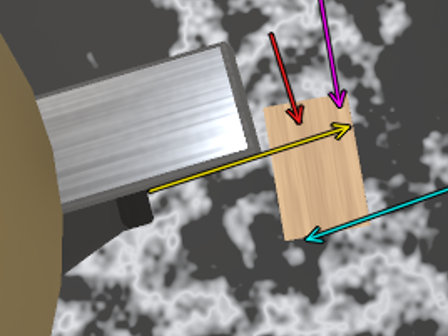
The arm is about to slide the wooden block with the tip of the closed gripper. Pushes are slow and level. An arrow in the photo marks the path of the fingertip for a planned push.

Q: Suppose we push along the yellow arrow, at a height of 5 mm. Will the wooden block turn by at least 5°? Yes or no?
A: Yes

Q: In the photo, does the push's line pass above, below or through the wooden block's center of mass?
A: Above it

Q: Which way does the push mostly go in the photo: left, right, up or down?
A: right

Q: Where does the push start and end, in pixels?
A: From (149, 191) to (348, 127)
